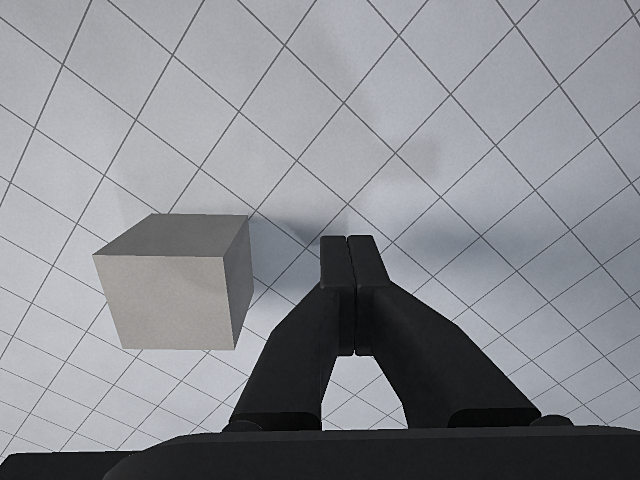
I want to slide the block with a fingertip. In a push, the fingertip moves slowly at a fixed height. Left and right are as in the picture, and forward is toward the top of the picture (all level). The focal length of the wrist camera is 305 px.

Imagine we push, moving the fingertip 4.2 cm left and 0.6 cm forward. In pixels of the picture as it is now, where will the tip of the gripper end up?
(214, 251)

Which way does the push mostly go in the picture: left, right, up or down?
left

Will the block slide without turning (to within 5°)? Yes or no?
No
